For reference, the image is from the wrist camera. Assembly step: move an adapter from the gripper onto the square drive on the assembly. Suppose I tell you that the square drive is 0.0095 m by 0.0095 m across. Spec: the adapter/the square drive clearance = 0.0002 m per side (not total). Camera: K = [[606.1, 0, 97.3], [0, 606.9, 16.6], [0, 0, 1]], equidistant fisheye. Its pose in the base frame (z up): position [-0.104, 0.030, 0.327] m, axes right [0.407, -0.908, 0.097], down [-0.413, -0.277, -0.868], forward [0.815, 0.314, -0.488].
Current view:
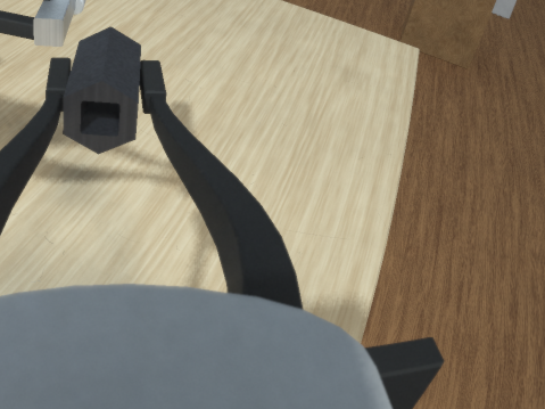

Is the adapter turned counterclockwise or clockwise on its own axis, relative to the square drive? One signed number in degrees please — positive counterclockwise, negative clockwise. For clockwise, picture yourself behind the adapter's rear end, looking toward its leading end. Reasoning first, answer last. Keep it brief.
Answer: Across its leading end, its midline runs from (78, 56) to (140, 60)
Matched to the square drive, that would run from (78, 57) to (140, 60)
So it's rolled about 1° clockwise
Answer: -1
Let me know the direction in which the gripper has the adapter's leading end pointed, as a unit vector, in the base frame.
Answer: [0.94, 0.31, -0.13]
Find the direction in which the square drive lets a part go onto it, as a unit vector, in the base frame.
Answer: [0.94, 0.31, -0.13]
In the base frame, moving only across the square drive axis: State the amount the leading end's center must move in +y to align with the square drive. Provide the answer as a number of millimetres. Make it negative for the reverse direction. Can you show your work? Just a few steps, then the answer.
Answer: Move right ≈ -20.8 mm, along [0.29, -0.94, -0.15]
Move away from the camera ≈ 0.8 mm, along [-0.17, 0.10, -0.98]
y: -20.8 × -0.94 + 0.8 × 0.1 = 19.6 mm
Answer: 19.6
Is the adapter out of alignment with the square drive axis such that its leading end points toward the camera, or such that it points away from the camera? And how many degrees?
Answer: 0°
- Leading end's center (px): (109, 58)
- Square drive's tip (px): (48, 32)
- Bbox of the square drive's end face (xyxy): [33, 18, 62, 47]
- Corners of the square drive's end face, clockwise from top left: (33, 18), (62, 19), (62, 47), (34, 45)
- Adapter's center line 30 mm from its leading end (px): (101, 106)
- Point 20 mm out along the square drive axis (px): (37, 58)
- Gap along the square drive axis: 8.2 mm
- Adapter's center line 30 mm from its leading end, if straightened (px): (101, 106)
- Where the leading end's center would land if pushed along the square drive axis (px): (111, 48)
